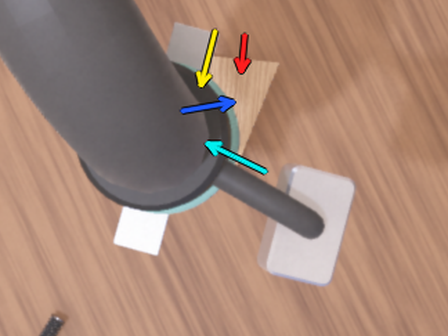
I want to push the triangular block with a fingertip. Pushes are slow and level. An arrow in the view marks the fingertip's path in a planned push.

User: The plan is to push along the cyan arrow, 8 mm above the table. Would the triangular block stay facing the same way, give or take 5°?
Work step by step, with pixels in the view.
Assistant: The push goes from (264, 171) to (208, 143).
In the view, it goes mostly left.
The center of mass is at (237, 101).
The push's line passes below the center of mass.
Pushing left, below the center of mass, turns it clockwise.
Answer: No
